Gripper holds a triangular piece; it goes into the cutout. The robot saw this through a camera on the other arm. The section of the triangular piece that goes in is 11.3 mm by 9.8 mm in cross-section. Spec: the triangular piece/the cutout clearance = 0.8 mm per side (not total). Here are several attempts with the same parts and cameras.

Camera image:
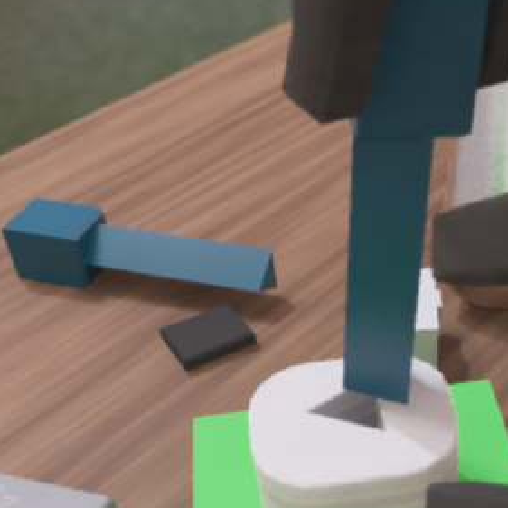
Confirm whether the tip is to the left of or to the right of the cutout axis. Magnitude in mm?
4.4 mm right

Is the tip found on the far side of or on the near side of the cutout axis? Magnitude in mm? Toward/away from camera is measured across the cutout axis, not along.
3.8 mm to the far side

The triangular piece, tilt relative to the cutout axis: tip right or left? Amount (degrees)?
6° left

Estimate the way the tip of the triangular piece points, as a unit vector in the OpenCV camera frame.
[-0.08, 0.74, 0.66]

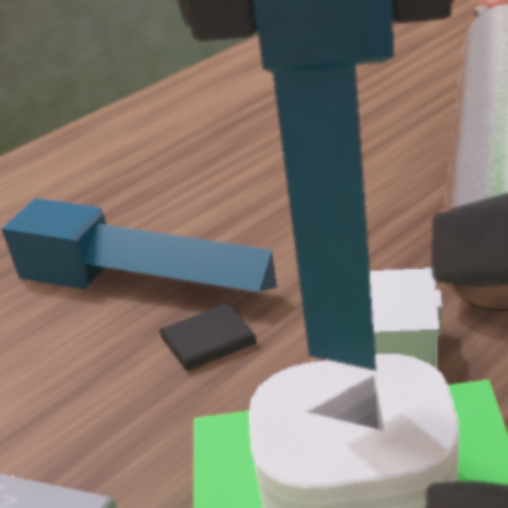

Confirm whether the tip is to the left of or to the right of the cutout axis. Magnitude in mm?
0.1 mm right

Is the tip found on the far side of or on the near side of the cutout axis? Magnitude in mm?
1.8 mm to the near side

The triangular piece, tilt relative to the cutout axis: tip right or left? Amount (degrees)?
0°

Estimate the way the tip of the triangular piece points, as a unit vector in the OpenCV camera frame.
[0.03, 0.74, 0.67]

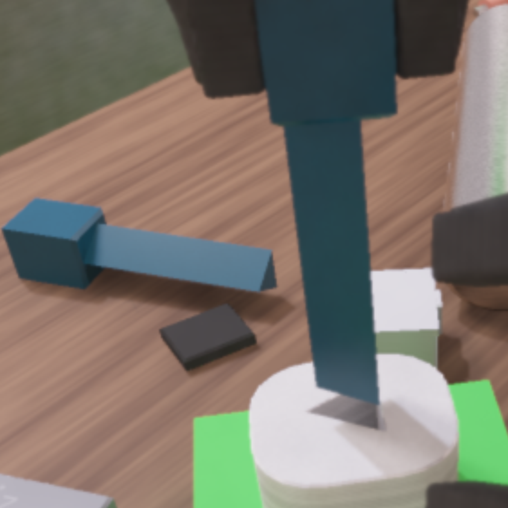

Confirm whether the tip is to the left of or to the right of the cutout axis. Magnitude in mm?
0.5 mm right

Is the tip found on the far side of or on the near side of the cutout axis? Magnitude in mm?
1.6 mm to the near side

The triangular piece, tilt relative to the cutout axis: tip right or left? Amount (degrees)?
0°

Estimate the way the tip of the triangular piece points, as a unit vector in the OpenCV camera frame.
[0.03, 0.74, 0.67]

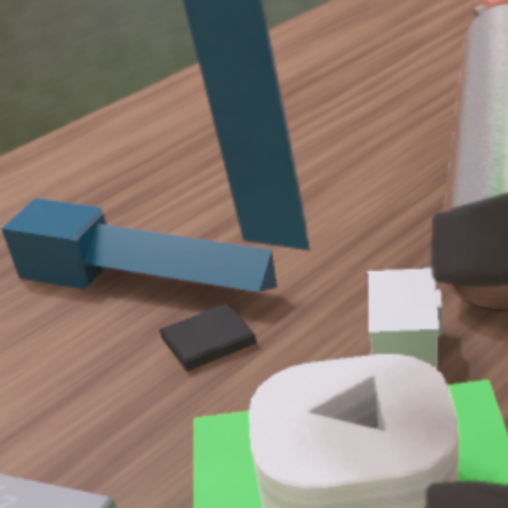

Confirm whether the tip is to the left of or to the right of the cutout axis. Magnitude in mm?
7.9 mm left

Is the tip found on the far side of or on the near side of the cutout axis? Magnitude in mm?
9.7 mm to the far side

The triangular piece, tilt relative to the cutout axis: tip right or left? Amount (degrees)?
4° right

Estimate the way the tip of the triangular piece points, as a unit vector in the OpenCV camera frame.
[0.09, 0.73, 0.68]

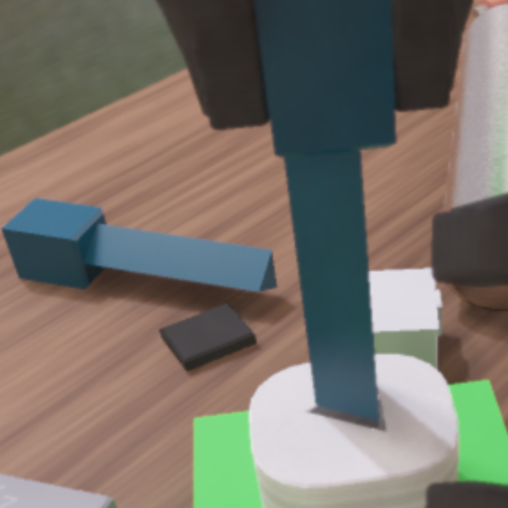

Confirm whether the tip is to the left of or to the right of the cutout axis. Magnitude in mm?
0.0 mm

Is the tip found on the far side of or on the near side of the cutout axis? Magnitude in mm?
0.0 mm

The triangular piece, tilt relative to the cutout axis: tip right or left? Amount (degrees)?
0°

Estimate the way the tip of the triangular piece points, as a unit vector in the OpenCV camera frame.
[0.03, 0.74, 0.67]

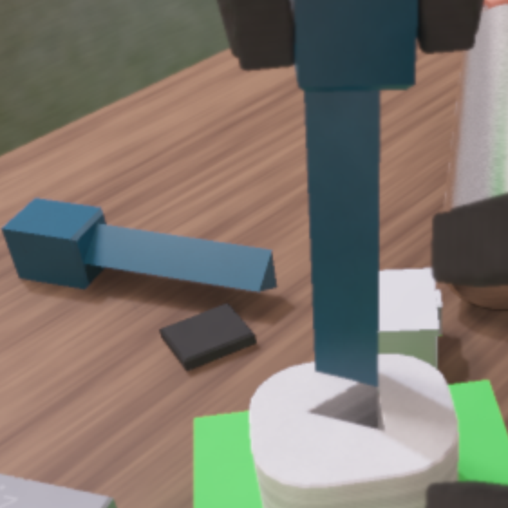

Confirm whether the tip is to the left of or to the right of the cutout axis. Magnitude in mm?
0.4 mm right

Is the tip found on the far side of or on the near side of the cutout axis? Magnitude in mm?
3.9 mm to the far side

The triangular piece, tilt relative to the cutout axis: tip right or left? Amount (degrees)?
4° left

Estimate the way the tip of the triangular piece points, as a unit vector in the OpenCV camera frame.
[-0.03, 0.82, 0.58]

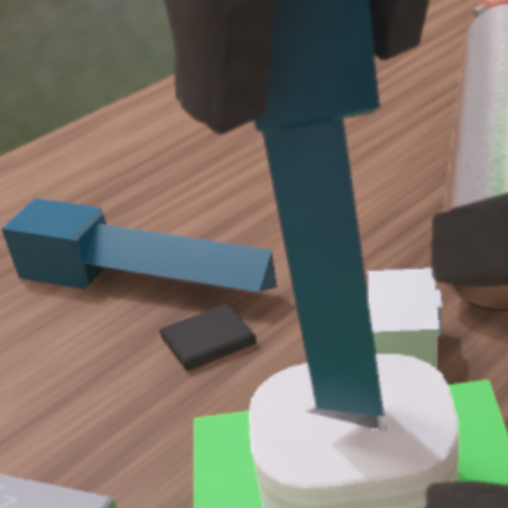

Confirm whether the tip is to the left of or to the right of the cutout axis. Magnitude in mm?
0.2 mm right

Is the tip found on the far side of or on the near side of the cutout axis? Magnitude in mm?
4.8 mm to the near side

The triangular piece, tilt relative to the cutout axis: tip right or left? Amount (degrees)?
3° right

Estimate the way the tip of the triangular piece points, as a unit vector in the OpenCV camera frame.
[0.09, 0.78, 0.62]

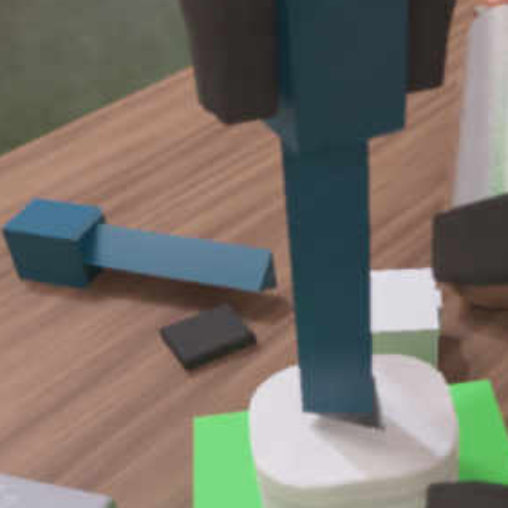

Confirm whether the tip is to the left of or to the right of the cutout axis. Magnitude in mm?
2.7 mm left

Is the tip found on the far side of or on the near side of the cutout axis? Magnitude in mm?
0.4 mm to the near side

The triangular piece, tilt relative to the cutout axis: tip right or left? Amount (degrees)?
2° left

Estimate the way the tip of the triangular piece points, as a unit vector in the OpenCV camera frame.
[-0.02, 0.75, 0.66]
